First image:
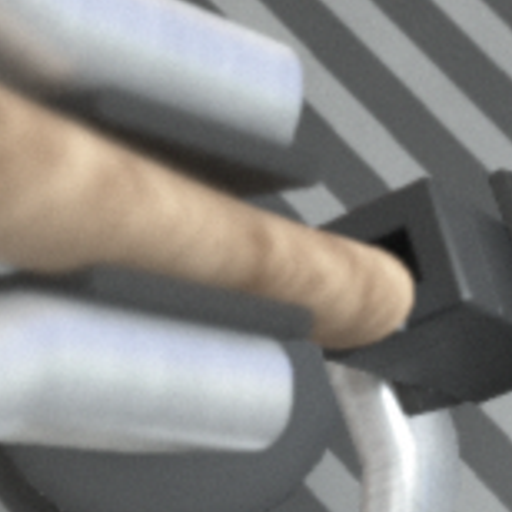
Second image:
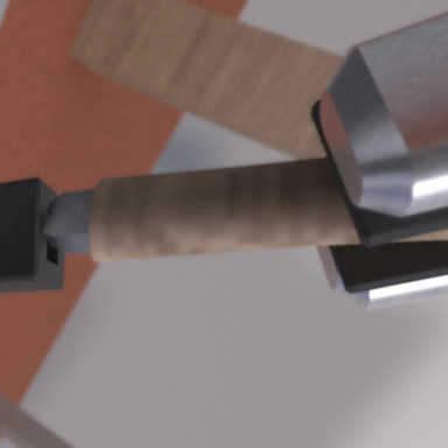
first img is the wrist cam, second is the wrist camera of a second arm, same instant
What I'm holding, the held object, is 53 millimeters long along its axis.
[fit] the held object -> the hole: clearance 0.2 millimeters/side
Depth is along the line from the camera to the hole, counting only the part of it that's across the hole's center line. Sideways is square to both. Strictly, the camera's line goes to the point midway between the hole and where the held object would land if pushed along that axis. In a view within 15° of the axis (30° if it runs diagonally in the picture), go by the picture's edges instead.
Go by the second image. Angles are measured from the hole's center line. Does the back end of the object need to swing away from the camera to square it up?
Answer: Yes
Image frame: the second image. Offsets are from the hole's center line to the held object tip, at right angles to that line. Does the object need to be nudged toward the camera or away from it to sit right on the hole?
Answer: Away from it
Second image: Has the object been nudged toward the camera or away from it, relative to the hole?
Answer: Toward it
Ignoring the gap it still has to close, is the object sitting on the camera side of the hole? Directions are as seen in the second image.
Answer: Yes
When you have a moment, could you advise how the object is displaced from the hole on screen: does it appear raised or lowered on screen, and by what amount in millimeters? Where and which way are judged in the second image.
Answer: Raised, 1.4 mm
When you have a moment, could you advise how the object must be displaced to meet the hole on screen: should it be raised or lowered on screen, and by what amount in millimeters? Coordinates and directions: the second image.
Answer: Lowered, 1.4 mm
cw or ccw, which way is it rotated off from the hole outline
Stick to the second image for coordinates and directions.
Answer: cw
